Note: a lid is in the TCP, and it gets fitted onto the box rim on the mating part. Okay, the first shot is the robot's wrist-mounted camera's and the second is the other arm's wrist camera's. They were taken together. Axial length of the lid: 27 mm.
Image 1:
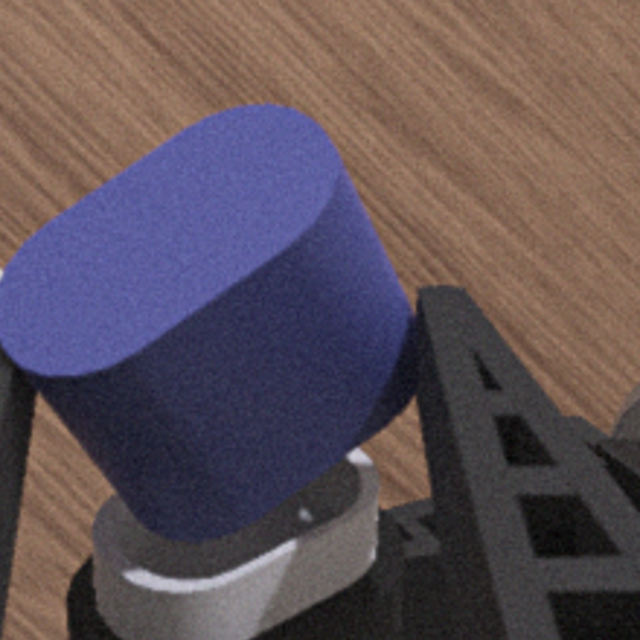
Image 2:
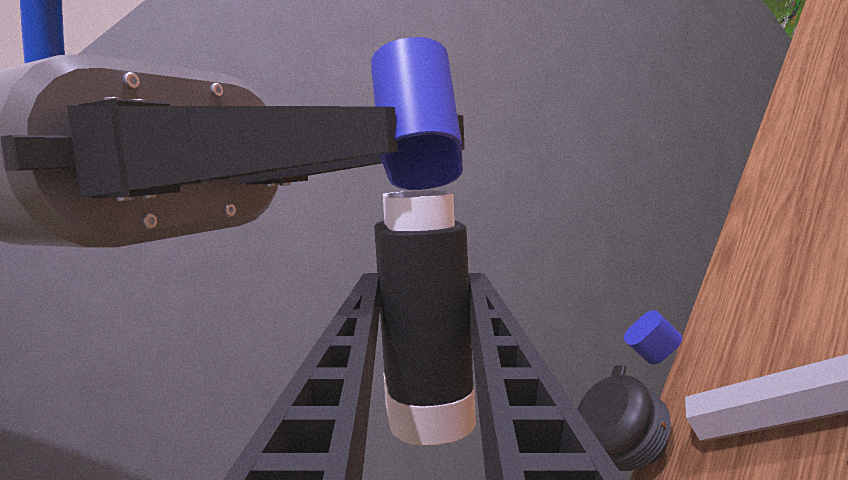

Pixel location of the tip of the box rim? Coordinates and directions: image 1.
(238, 502)
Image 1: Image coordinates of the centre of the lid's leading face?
(270, 410)
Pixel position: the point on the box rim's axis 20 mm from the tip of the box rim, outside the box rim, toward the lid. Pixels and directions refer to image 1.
(237, 331)
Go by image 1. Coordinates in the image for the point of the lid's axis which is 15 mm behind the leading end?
(213, 317)
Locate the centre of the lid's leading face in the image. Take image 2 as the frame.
(423, 164)
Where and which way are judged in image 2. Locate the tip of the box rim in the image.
(416, 193)
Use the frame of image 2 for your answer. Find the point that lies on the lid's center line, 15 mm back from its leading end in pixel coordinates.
(417, 114)
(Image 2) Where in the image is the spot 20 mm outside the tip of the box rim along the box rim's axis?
(412, 119)
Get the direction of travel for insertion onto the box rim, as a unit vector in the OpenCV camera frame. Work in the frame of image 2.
[0.05, 0.99, 0.15]
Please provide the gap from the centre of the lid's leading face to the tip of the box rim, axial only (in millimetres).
7.9
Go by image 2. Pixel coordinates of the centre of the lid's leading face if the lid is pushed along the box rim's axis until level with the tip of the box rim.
(425, 194)
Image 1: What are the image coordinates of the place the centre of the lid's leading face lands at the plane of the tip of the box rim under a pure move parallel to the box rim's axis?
(270, 473)
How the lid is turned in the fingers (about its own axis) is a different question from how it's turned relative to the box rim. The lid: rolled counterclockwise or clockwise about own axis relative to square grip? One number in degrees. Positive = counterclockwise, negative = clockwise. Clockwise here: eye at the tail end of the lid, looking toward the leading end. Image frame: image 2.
28
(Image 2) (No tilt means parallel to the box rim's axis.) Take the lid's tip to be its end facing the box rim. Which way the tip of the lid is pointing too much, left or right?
It points too much to the right.
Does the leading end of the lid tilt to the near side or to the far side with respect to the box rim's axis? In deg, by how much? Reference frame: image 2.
27 degrees to the near side
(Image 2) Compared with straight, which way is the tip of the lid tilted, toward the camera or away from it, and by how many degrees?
Toward the camera, 27°
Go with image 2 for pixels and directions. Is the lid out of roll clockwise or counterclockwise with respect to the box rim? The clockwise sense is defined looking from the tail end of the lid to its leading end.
Clockwise
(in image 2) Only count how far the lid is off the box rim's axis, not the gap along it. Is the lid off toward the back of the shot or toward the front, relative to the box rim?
Toward the front
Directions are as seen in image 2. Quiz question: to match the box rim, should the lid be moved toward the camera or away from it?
Away from it
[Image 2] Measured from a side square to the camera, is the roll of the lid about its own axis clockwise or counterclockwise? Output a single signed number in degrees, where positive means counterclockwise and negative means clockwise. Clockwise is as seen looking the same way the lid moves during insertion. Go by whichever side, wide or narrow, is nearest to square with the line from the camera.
-2
